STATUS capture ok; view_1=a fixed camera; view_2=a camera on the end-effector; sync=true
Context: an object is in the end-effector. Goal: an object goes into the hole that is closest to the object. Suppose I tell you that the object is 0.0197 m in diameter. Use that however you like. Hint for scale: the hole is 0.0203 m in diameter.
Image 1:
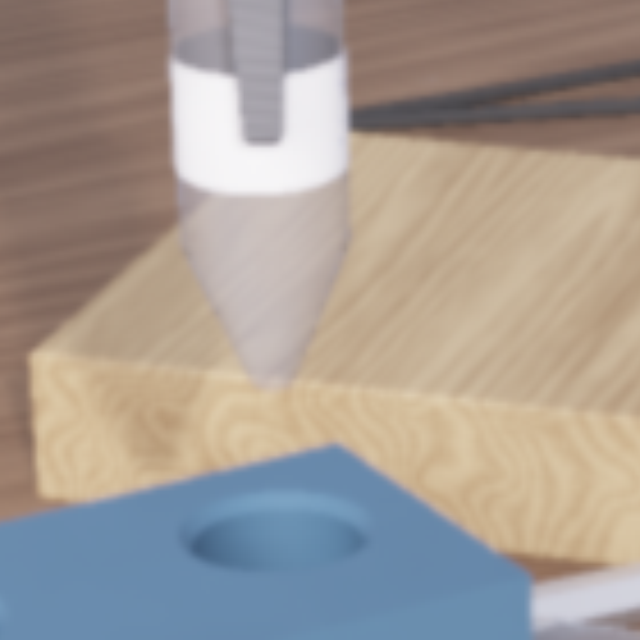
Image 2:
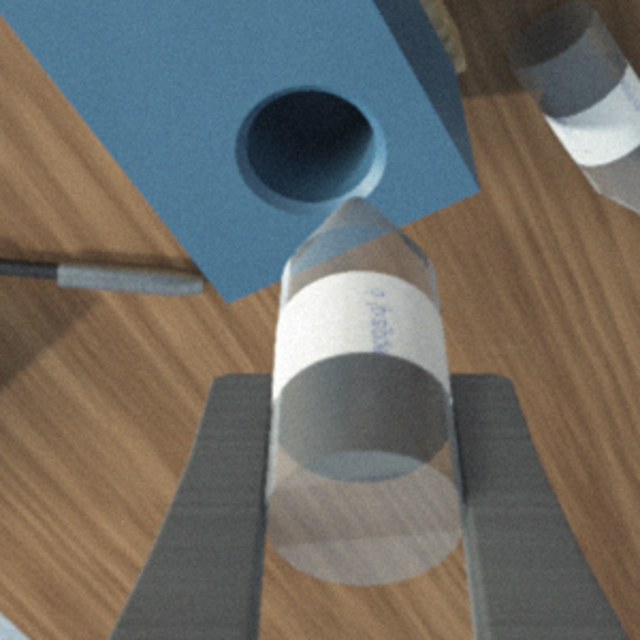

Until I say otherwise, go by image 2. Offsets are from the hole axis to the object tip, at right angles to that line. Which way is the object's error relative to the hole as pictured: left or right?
Right
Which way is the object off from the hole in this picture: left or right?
right
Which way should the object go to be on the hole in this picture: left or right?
left
